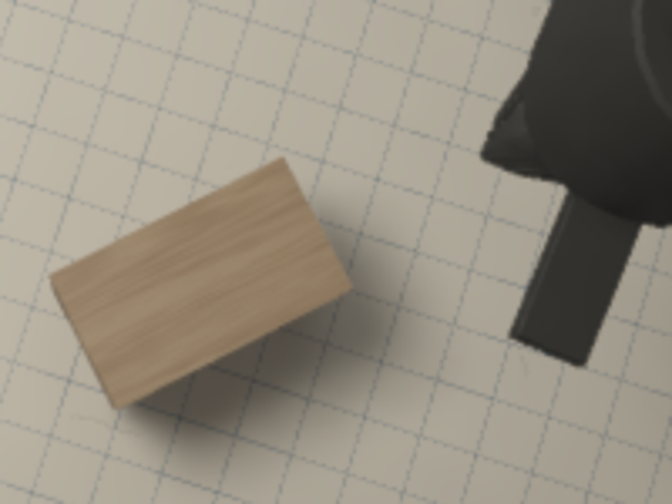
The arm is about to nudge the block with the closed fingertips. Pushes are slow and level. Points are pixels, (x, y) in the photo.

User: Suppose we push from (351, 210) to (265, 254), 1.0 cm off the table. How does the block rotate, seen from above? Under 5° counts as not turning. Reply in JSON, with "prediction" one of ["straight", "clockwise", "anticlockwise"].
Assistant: {"prediction": "straight"}
